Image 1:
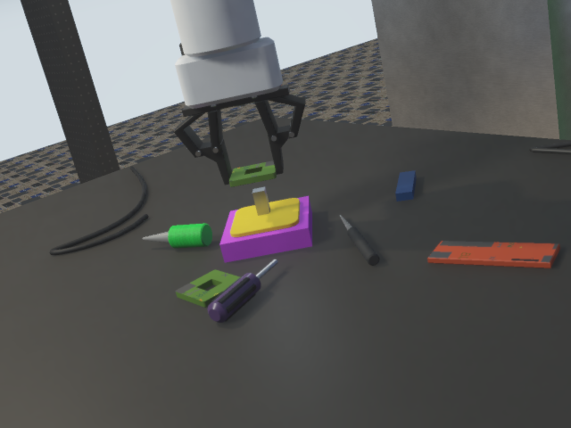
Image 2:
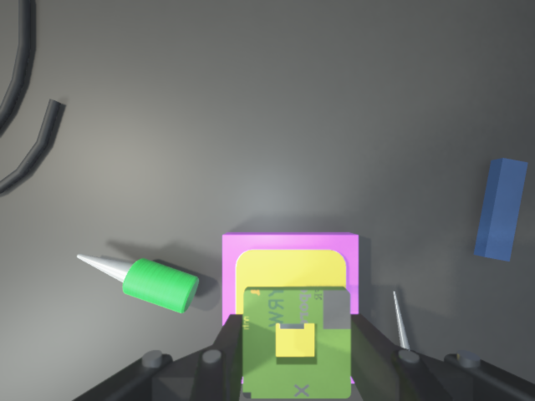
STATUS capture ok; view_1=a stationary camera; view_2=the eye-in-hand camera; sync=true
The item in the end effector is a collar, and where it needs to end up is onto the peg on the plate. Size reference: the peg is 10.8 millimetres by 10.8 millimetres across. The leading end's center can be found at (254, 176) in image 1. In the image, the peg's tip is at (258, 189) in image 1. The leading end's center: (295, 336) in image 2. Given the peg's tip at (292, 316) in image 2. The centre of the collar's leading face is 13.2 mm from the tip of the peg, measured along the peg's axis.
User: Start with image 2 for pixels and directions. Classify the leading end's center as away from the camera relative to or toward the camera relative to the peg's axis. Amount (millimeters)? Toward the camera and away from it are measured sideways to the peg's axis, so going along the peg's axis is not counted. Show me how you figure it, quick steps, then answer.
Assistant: Image 2: leading end at (295, 336), peg at (292, 316)
Image 1: leading end at (254, 176), peg at (258, 189)
Let g be the gap along the axis, d the offset away from image 2's camera, and s the offset to the right in image 2
s ≈ -0.6 mm
In image 2 it looks 7.1 mm out along the axis: 0.42 g + 0.91 d + 0.01 s = 7.1
In image 1 it looks 12.1 mm out along the axis: 0.96 g - 0.29 d + 0.02 s = 12.1
Solving: g = 13.1 mm, d = 1.7 mm
=> Away, 1.7 mm

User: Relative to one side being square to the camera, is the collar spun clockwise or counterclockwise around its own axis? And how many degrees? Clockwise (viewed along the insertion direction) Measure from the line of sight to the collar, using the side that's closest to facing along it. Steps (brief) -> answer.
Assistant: Across its leading end, its midline runs from (244, 336) to (346, 336)
Square to the camera, that would run from (245, 347) to (344, 325)
So it's rolled about 13° clockwise
=> Clockwise, 13°
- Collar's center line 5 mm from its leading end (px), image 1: (253, 170)
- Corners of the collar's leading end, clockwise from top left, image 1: (235, 174), (278, 165), (276, 178), (230, 187)
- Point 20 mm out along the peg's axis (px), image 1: (253, 168)
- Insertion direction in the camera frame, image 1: [0.21, 0.92, 0.33]
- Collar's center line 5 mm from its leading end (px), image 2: (296, 344)
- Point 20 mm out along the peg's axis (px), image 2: (297, 342)
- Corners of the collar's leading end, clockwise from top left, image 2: (244, 285), (346, 285), (346, 387), (244, 388)
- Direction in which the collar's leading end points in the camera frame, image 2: [0.00, 0.01, 1.00]
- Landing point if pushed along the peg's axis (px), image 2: (291, 320)
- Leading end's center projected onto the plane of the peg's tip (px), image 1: (258, 190)
